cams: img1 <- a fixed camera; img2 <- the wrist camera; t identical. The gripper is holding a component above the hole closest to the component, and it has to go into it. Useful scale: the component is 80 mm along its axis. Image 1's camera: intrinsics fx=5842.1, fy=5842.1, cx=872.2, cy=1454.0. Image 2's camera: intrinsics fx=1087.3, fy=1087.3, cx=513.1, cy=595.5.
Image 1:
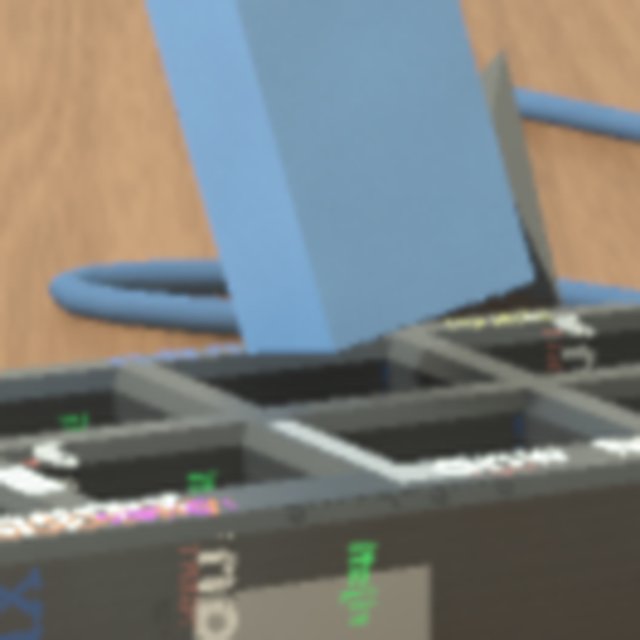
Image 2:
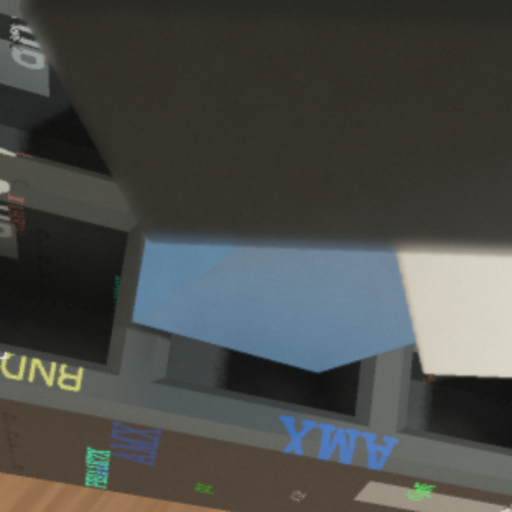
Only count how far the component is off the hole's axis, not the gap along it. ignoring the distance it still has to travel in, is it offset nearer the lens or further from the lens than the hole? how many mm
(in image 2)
further from the lens, 1.8 mm
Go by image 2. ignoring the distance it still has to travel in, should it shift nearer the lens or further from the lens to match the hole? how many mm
nearer the lens, 1.8 mm
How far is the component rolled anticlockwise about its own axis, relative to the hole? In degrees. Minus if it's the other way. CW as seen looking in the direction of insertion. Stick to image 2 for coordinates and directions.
+0.6
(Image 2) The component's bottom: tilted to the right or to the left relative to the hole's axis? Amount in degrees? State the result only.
Left, 13.8 degrees
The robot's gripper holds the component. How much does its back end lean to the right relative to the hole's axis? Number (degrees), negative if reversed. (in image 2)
+13.8
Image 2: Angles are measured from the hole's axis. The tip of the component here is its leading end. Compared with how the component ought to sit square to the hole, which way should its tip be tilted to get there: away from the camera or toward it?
Toward it
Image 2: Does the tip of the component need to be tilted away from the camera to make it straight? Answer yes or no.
no
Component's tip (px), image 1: (391, 318)
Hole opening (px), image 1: (329, 371)
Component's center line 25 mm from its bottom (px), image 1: (319, 65)
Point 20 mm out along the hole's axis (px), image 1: (330, 166)
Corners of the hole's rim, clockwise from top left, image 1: (175, 364), (387, 340), (483, 378), (268, 403)
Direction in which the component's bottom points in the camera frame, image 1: [0.25, 0.91, 0.34]
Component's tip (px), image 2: (240, 279)
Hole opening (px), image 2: (273, 327)
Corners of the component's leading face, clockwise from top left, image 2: (155, 177), (339, 240), (317, 372), (131, 321)
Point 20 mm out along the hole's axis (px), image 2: (303, 255)
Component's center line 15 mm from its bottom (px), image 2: (282, 254)
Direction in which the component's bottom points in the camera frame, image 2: [-0.53, -0.06, 0.85]
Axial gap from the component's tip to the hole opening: 5.3 mm
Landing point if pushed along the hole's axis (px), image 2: (234, 297)
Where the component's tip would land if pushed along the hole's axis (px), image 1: (390, 371)
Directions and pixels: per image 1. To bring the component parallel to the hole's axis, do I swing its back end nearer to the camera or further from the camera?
Nearer
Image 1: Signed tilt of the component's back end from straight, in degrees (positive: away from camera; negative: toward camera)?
+4.4°
